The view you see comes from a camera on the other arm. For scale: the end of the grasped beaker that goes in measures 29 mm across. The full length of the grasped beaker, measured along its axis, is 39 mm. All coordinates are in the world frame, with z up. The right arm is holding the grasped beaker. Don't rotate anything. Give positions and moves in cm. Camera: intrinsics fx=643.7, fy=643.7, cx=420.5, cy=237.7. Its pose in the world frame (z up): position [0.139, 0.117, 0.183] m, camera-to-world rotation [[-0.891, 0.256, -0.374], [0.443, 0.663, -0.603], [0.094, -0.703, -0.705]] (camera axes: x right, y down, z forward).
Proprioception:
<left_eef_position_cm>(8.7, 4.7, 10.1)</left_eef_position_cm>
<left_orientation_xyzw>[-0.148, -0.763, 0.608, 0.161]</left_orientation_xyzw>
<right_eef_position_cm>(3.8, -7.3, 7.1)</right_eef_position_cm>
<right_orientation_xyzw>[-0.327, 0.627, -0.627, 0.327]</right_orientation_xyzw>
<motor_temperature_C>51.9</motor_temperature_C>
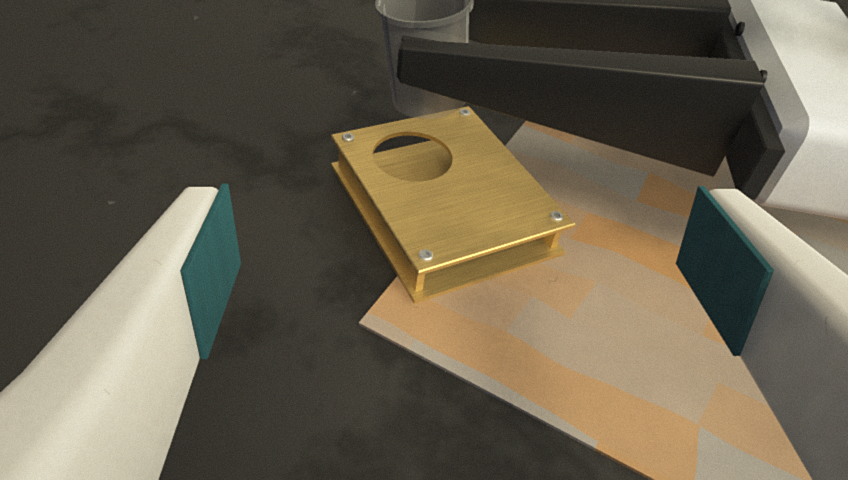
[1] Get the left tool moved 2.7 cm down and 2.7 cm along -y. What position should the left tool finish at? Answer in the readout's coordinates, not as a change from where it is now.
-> (8.7, 2.0, 7.4)

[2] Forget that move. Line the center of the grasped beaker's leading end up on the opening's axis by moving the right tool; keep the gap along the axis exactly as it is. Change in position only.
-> (0.4, -0.1, 0.0)
